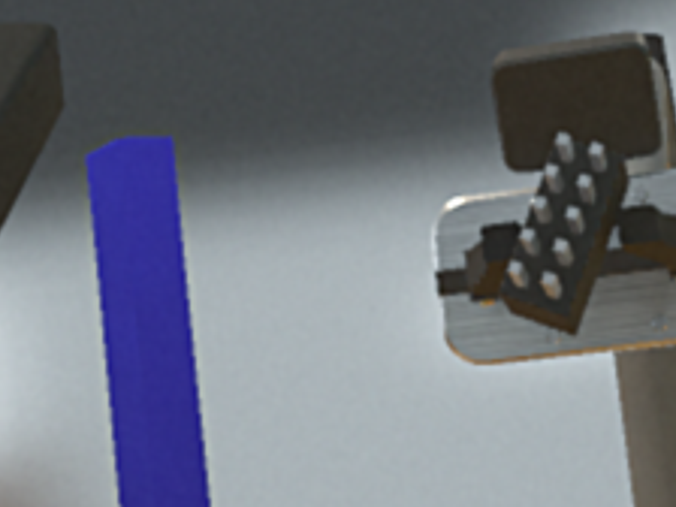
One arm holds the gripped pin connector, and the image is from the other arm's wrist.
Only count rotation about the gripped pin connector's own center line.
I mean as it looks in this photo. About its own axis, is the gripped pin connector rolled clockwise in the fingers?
yes
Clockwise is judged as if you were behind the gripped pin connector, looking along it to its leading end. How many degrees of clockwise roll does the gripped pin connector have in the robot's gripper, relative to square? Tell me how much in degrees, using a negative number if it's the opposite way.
-26
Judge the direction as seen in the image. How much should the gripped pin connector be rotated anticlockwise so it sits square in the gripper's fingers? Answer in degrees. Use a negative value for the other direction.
26
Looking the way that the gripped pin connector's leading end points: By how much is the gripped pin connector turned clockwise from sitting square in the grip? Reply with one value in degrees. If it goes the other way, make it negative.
-26
